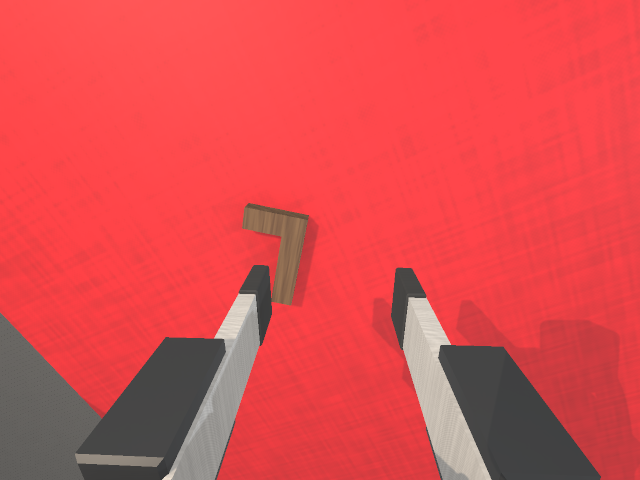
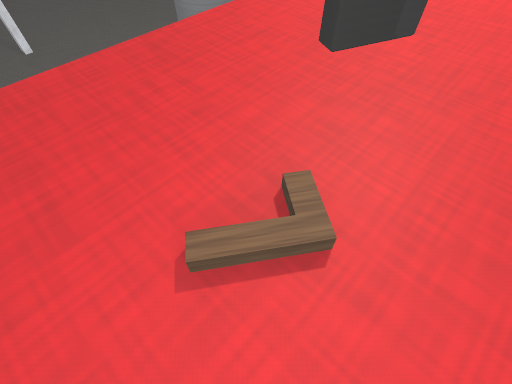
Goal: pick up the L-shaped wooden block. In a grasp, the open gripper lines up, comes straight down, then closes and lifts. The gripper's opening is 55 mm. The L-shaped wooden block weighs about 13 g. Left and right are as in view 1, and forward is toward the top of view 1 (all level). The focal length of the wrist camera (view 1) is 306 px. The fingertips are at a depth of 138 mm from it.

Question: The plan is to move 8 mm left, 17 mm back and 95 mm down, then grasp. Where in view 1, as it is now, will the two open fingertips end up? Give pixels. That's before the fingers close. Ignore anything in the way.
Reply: (285, 246) and (357, 247)

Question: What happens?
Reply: A finger hits the L-shaped wooden block on the way in.

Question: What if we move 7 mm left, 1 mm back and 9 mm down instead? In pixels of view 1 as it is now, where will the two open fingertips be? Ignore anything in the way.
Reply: (260, 282) and (375, 284)

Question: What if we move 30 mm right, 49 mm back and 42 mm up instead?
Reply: (334, 461) and (482, 468)

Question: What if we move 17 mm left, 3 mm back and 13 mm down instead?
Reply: (242, 281) and (352, 283)

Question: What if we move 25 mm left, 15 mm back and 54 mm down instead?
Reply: (248, 266) and (334, 267)
